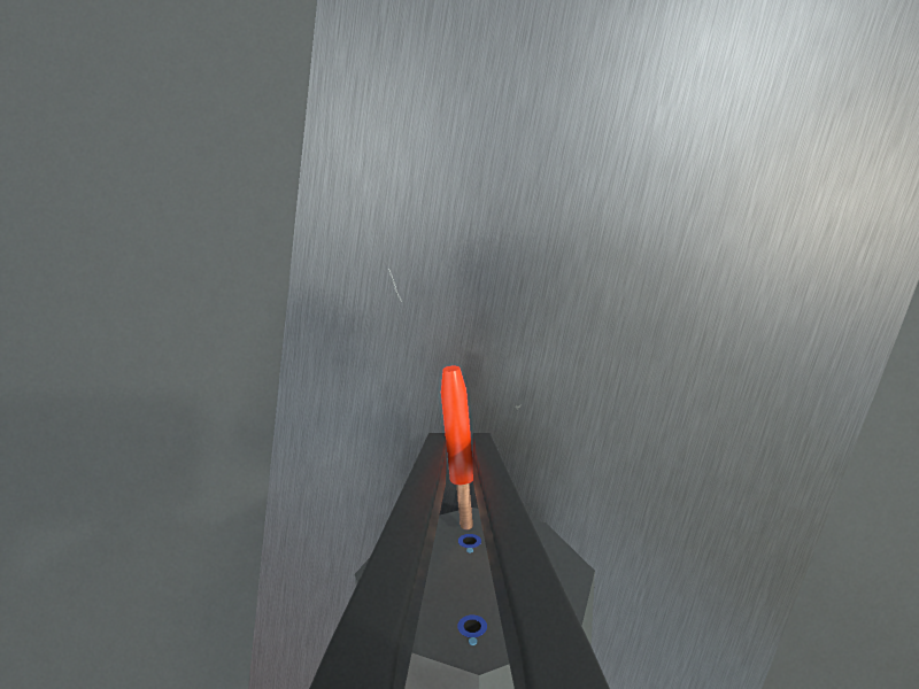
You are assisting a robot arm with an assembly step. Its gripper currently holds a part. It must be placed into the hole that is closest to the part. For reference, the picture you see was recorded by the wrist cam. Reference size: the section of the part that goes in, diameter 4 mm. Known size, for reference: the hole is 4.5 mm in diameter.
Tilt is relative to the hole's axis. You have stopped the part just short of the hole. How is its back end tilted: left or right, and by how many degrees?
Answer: Left, 4°

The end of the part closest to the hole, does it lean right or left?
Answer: It leans right.

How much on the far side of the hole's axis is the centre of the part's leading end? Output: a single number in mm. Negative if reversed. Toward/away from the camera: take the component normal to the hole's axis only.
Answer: 2.6

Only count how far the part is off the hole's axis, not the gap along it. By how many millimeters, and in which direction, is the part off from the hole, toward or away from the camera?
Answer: 2.6 mm away from the camera

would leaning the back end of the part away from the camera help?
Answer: yes

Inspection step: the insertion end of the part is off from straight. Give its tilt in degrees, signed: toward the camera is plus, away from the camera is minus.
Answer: -4°

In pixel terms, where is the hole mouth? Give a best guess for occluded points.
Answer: [469, 540]

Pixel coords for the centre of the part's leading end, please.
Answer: [466, 527]

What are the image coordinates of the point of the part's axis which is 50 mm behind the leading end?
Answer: [452, 382]

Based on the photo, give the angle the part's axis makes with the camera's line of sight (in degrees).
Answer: 53°

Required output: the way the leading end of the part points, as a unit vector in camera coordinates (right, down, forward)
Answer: [0.09, 0.95, 0.29]

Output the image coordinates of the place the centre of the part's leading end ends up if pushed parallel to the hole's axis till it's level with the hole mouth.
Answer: [467, 536]

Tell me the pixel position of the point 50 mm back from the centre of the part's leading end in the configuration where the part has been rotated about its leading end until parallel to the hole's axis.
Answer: [464, 378]

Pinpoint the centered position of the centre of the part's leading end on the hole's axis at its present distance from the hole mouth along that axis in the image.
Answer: [469, 531]

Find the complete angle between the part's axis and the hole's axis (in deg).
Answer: 5°
